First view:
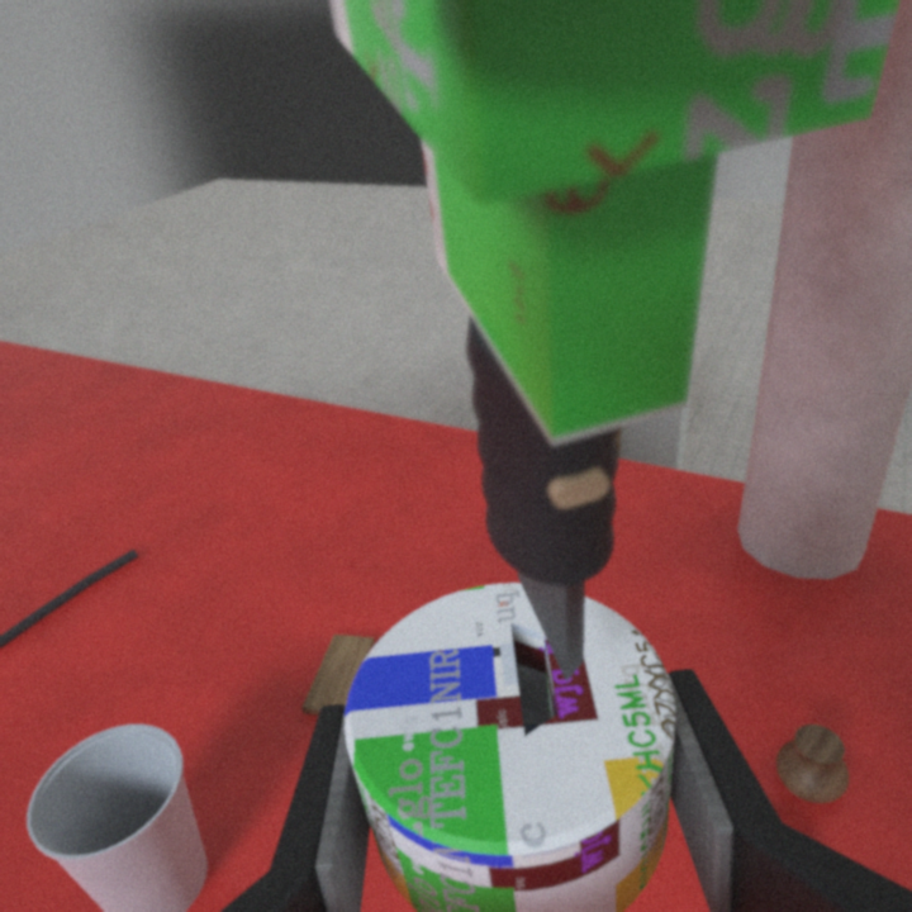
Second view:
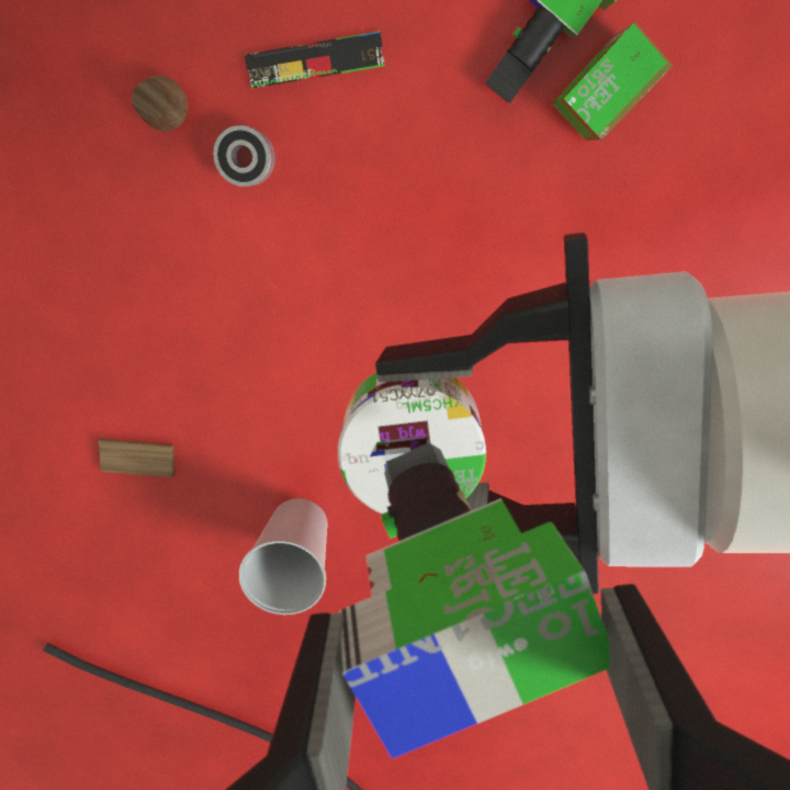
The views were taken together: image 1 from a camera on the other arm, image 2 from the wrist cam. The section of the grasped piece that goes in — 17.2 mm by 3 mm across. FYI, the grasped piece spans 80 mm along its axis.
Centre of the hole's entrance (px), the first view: (533, 673)
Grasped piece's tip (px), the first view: (551, 624)
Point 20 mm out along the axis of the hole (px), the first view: (524, 563)
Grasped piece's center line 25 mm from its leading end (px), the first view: (546, 483)
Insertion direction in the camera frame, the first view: [0.11, 0.84, 0.53]
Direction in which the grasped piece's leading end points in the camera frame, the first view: [0.10, 0.75, 0.66]
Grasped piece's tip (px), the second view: (410, 455)
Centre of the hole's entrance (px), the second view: (401, 446)
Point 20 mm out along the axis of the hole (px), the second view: (400, 479)
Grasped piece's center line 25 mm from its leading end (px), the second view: (425, 500)
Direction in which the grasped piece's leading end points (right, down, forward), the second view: [-0.13, -0.35, 0.93]
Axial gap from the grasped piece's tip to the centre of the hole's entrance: 12.1 mm
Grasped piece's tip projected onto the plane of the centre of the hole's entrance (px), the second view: (410, 437)
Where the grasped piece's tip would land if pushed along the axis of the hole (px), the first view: (555, 688)

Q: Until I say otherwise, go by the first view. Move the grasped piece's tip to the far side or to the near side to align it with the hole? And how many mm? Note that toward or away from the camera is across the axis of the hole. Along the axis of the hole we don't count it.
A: 2.8 mm to the far side

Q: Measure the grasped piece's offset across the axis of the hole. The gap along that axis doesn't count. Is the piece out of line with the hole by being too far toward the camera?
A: Yes

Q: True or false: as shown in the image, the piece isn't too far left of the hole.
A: True

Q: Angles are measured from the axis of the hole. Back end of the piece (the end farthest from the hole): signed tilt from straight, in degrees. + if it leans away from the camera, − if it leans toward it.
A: -9.3°

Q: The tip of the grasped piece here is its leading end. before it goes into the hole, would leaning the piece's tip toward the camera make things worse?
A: no

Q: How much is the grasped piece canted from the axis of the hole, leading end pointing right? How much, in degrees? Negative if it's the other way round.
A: -0.8

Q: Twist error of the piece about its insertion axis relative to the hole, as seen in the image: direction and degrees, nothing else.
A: counterclockwise 13.7°

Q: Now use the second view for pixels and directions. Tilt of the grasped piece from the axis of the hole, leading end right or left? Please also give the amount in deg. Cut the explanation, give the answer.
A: 9.2° left

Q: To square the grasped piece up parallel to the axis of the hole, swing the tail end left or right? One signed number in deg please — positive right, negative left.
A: -9.2
